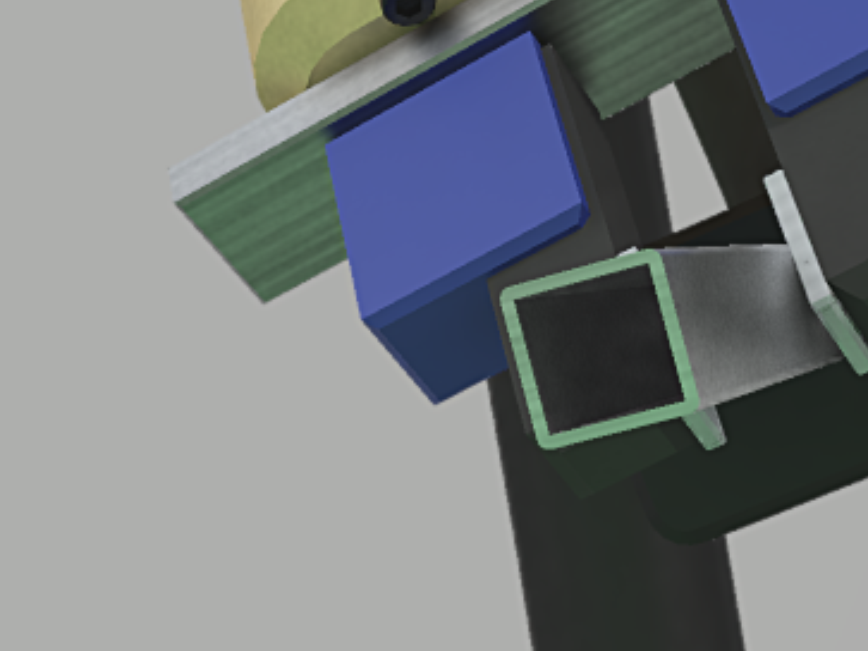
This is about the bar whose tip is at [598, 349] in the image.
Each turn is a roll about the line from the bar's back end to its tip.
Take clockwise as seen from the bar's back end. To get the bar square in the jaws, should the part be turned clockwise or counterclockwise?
Clockwise
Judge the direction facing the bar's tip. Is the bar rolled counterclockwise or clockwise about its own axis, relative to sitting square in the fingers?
Clockwise
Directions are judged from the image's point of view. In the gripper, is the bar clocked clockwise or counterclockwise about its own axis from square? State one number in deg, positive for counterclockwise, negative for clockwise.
-12
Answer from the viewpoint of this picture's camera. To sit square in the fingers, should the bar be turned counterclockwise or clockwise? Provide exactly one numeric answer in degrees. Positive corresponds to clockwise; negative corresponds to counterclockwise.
-12
